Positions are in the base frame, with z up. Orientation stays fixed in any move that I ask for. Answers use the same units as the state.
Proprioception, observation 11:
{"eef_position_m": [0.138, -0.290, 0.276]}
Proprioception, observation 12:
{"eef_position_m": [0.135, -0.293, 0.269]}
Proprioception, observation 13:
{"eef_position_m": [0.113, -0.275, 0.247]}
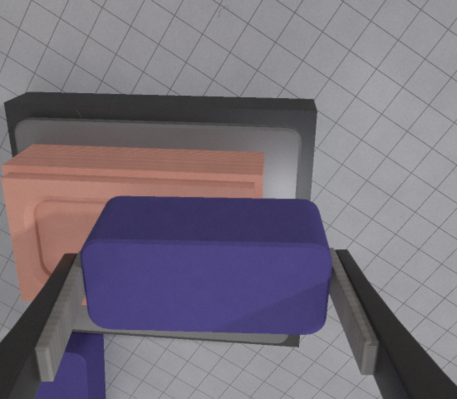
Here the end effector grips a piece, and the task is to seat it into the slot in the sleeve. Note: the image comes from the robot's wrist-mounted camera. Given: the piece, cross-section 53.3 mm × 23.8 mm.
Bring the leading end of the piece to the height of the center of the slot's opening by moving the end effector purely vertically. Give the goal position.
[0.113, -0.275, 0.238]
